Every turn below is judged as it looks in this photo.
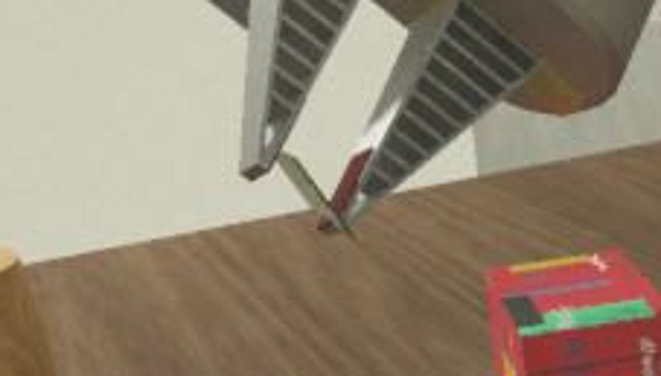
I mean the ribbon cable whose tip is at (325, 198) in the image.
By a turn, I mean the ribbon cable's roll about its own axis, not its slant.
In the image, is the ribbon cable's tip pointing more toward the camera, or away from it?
Toward
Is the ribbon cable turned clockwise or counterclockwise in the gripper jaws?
Clockwise
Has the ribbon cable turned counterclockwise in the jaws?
No
